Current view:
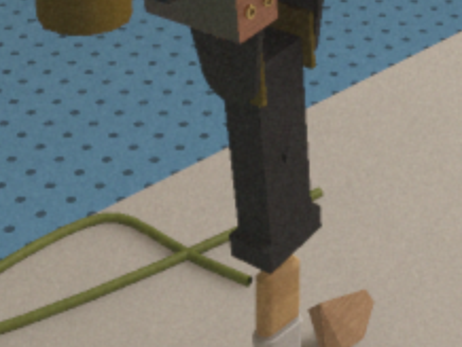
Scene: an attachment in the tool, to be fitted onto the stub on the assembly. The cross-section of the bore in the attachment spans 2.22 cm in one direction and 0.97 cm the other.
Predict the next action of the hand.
Tilt the attachment's rear end 4° to the right and 4° away from the viewer, pivoting on its leading end. Turn it 5° clockwise, as seen from its rear end. Move the attachment 3 mm away from the viewer. Then push it straight on.
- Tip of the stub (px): (277, 265)
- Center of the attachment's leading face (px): (277, 240)
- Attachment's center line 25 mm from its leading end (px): (272, 184)
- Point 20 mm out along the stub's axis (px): (278, 219)
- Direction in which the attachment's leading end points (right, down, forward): [0.05, 0.83, 0.55]
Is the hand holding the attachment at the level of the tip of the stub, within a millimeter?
No
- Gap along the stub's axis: 13 mm
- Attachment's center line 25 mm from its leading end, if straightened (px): (277, 181)
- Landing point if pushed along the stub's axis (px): (276, 270)
